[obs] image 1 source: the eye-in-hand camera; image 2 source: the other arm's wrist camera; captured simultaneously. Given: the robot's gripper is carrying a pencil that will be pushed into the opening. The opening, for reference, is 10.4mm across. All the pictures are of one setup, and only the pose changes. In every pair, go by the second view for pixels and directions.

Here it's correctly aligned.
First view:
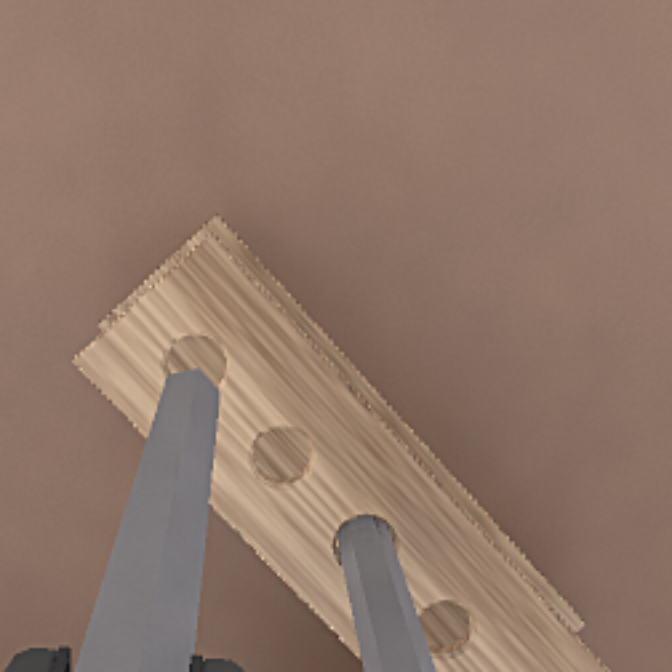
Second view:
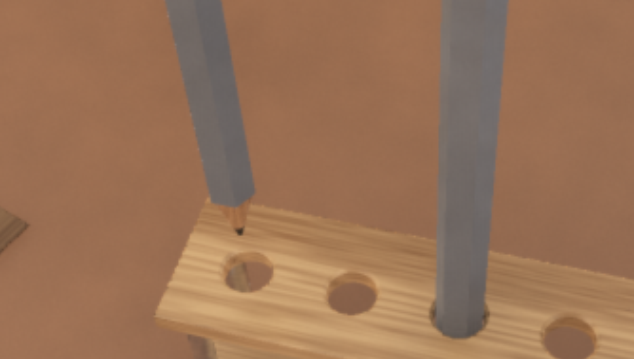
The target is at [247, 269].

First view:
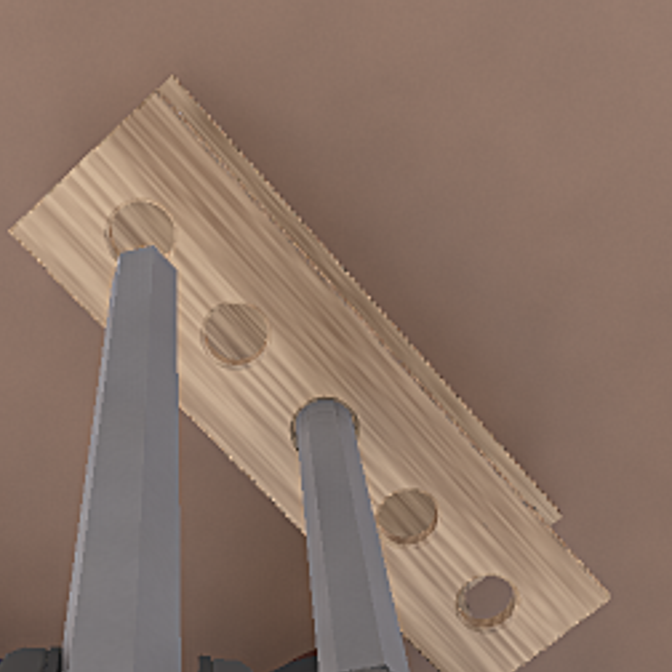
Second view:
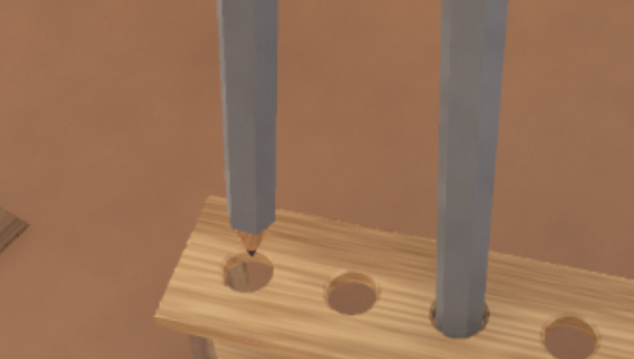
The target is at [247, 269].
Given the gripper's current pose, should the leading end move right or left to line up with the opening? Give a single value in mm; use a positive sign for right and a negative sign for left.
-1.4
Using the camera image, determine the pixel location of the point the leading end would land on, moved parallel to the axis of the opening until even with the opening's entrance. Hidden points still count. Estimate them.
[254, 270]
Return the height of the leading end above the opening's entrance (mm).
5.5 mm

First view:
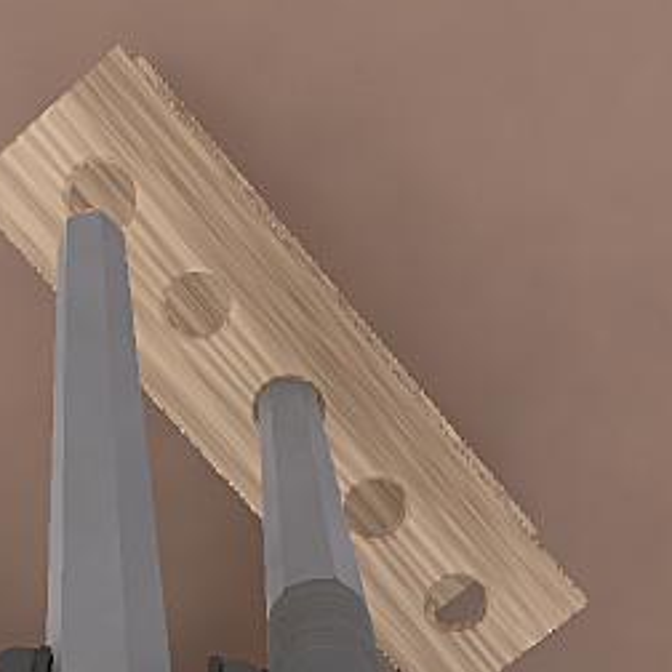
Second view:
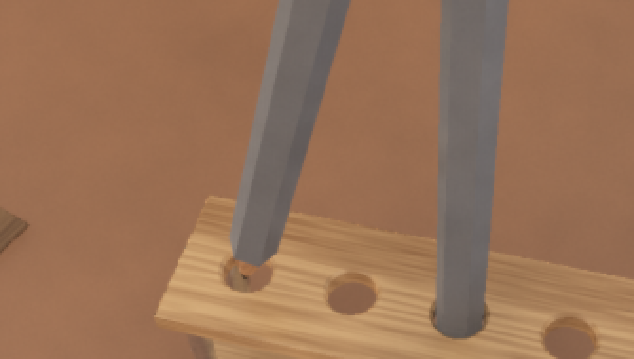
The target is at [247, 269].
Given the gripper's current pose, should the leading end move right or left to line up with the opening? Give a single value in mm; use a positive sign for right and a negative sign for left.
+0.9
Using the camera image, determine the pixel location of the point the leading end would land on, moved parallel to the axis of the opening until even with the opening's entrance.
[245, 280]
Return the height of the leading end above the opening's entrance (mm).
0.9 mm

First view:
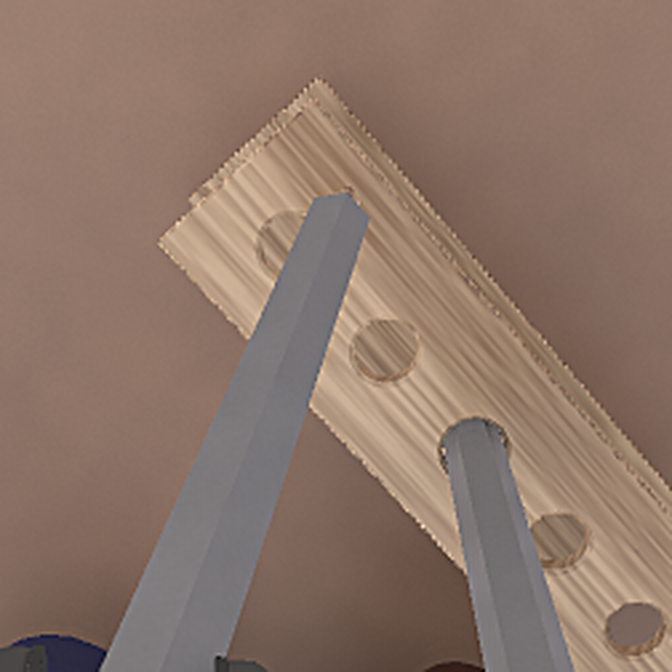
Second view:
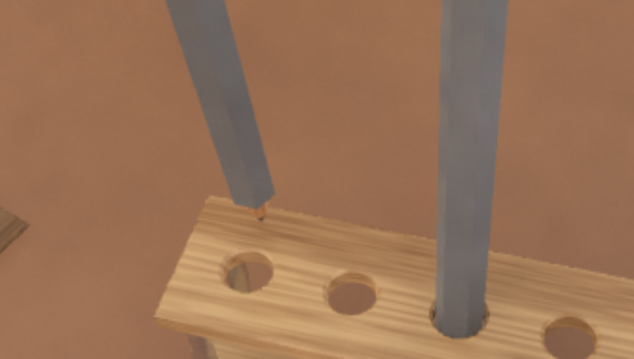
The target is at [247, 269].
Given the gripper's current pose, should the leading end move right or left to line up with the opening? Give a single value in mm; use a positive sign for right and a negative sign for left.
-4.6
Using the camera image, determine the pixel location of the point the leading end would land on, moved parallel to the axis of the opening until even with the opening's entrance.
[261, 221]
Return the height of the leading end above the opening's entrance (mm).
1.0 mm
